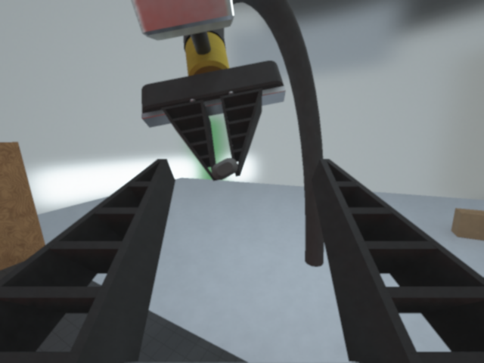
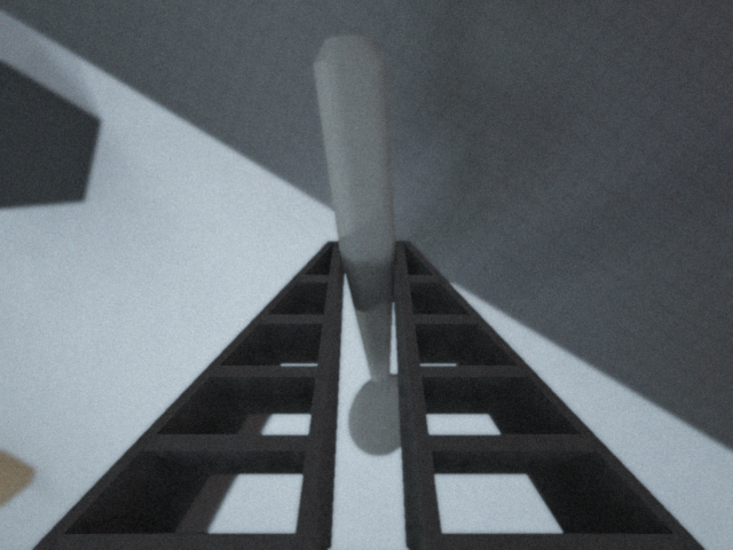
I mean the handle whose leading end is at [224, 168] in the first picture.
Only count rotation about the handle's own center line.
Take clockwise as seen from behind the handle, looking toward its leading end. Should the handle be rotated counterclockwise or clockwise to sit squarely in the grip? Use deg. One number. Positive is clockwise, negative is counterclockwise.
-18
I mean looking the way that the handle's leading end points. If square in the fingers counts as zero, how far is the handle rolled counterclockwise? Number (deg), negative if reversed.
-18
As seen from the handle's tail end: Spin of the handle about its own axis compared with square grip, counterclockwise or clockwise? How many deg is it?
clockwise, 18 degrees
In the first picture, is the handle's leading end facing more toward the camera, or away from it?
toward
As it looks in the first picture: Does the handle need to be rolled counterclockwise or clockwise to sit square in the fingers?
clockwise
